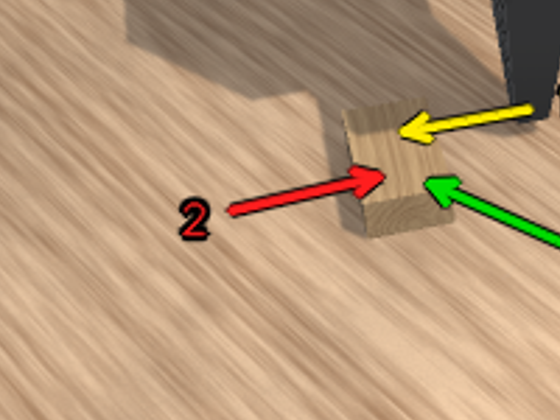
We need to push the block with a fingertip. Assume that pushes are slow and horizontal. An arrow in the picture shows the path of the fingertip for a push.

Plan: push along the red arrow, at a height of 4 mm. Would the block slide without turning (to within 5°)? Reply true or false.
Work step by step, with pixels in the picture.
The push goes from (232, 210) to (378, 177).
In the picture, it goes mostly right.
The center of mass is at (397, 166). Projected to the push's height, it's at (398, 173).
The push's line passes through the center of mass.
Pushing right, through the center of mass, slides it with almost no turn.
Answer: true
